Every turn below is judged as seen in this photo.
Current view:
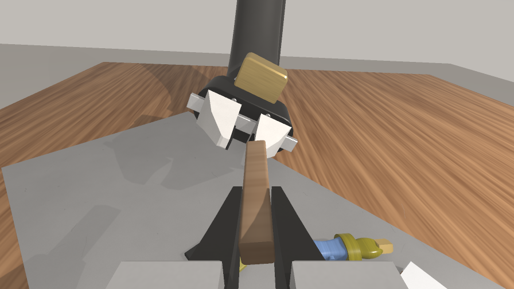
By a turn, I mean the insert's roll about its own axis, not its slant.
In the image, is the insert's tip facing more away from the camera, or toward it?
away
